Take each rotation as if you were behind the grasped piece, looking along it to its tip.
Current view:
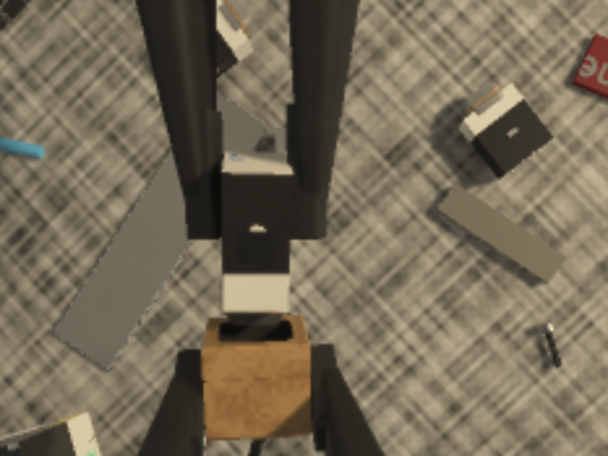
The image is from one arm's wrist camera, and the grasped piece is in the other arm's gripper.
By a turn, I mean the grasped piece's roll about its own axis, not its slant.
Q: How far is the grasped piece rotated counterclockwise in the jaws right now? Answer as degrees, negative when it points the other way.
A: 20
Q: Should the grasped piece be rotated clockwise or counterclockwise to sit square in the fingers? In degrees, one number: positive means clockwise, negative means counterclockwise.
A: 20
